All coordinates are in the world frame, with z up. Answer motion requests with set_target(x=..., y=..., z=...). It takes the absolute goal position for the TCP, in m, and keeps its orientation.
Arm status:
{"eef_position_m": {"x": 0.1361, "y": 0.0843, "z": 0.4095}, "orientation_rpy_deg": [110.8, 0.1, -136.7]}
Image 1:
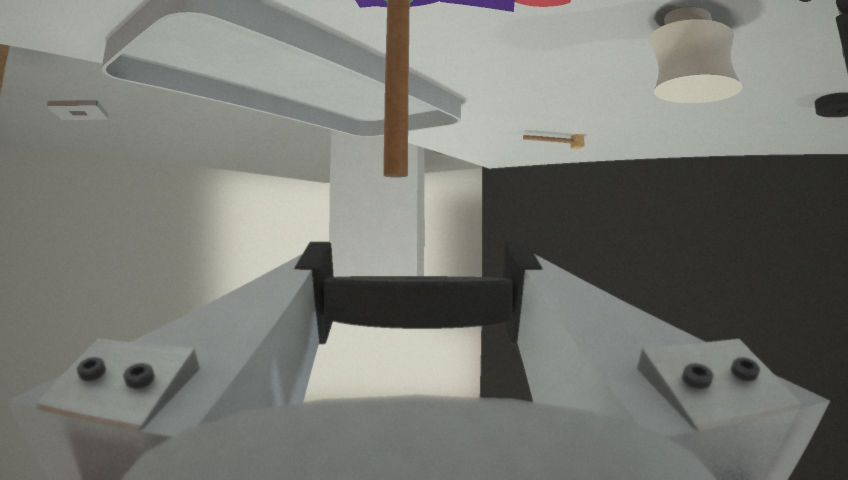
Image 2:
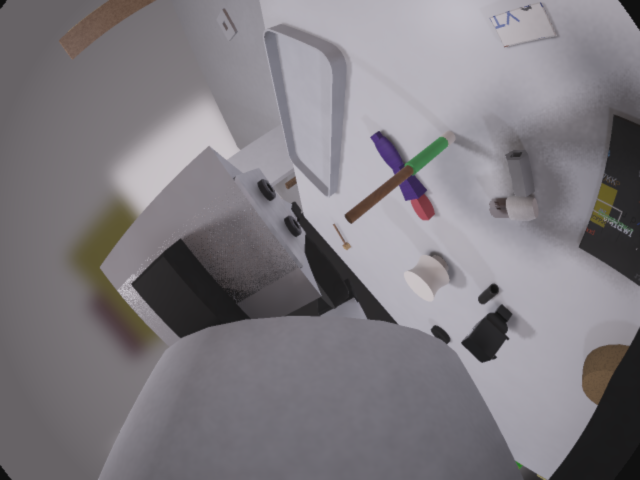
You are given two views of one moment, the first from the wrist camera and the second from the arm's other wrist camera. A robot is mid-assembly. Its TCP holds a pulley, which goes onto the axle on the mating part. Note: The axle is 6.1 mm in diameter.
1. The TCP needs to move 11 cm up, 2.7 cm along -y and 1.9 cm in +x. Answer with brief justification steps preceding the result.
Now at {"x": 0.1361, "y": 0.0843, "z": 0.4095}
Move by {"x": 0.0190, "y": -0.0270, "z": 0.1100}
x: 0.1361 + 0.0190 = 0.1551
y: 0.0843 - 0.0270 = 0.0573
z: 0.4095 + 0.1100 = 0.5195
Answer: set_target(x=0.1551, y=0.0573, z=0.5195)
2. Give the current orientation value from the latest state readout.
[110.8, 0.1, -136.7]
